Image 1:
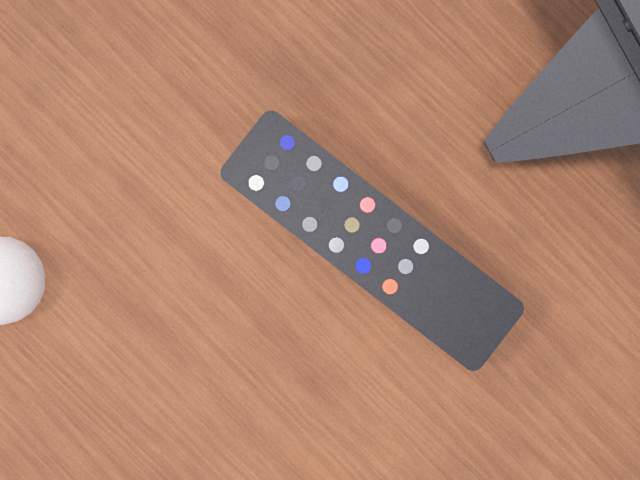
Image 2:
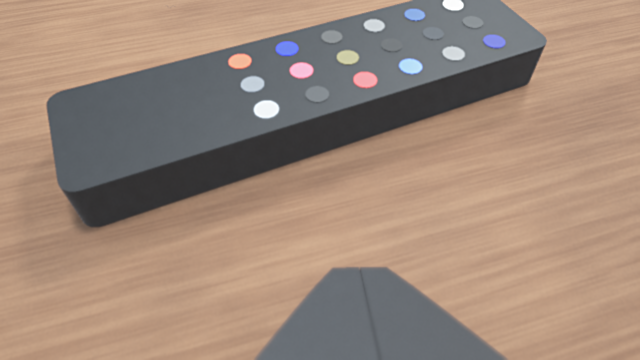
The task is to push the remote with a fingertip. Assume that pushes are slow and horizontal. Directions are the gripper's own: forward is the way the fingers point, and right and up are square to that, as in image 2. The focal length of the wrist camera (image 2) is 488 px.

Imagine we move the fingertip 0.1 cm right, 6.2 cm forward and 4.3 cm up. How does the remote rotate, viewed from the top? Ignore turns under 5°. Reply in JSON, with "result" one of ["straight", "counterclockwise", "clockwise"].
{"result": "counterclockwise"}
